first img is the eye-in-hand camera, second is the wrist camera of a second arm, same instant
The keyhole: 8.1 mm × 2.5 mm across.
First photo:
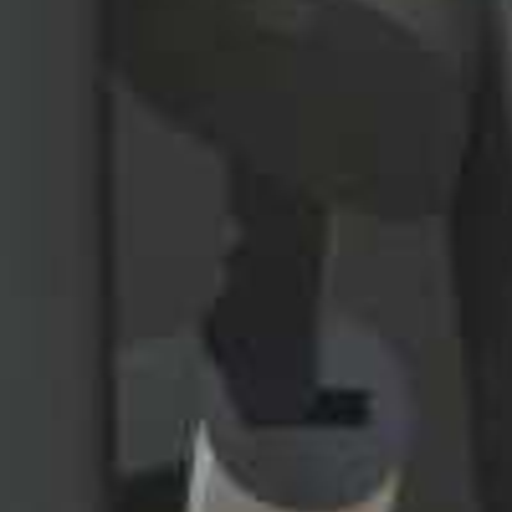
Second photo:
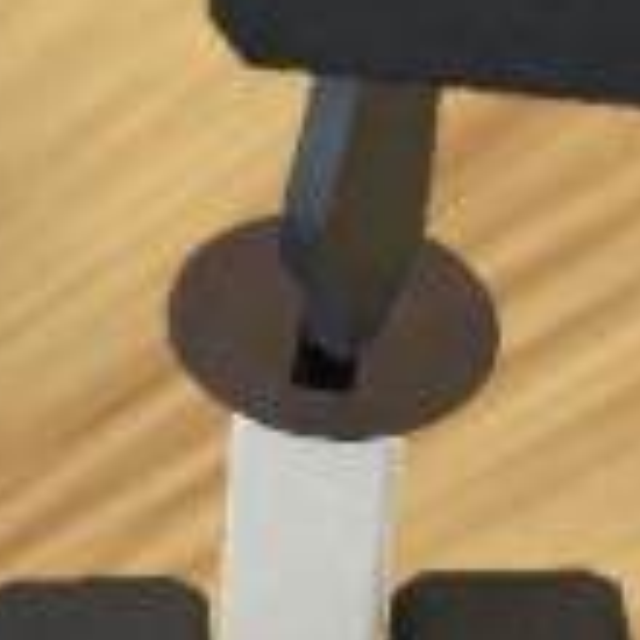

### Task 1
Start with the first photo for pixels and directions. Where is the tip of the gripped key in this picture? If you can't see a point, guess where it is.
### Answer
[254, 400]
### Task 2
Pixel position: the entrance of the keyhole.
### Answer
[305, 407]
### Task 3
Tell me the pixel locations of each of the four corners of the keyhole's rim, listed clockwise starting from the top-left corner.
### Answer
[240, 387], [367, 388], [371, 428], [242, 426]
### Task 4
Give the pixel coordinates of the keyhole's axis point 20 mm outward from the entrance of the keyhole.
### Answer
[335, 259]
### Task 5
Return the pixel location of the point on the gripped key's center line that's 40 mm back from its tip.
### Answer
[282, 71]
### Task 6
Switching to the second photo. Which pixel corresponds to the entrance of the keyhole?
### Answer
[332, 320]
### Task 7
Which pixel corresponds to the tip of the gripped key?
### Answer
[344, 335]
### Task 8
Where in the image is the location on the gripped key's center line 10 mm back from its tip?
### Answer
[361, 146]
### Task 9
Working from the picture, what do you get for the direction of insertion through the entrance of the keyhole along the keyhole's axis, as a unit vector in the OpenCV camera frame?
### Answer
[0.00, 0.80, 0.59]
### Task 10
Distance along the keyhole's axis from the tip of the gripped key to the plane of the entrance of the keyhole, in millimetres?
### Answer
3 mm
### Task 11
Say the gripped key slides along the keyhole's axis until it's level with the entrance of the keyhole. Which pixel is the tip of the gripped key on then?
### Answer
[339, 383]
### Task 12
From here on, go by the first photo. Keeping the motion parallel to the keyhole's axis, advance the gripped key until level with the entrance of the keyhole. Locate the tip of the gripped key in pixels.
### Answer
[251, 418]
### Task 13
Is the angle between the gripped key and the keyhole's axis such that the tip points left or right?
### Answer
Right
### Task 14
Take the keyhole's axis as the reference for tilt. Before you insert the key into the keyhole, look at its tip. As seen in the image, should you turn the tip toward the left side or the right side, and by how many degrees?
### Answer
The left side, 2 degrees
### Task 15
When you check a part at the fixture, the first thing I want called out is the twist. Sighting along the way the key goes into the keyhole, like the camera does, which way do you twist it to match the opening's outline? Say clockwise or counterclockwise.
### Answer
counterclockwise
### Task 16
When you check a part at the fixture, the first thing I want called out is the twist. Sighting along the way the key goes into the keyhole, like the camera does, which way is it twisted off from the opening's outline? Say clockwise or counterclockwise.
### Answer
clockwise
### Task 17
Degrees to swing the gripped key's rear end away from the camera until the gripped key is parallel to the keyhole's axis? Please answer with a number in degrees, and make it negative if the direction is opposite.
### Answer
1
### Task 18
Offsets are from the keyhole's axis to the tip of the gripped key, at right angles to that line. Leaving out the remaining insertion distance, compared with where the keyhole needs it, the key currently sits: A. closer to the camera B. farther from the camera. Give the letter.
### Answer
A
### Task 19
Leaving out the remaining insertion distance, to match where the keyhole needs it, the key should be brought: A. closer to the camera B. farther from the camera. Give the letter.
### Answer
B
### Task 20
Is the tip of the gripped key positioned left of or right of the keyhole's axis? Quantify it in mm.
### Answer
Left, 3 mm
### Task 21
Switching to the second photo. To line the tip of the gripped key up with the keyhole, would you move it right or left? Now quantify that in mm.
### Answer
Left, 1 mm
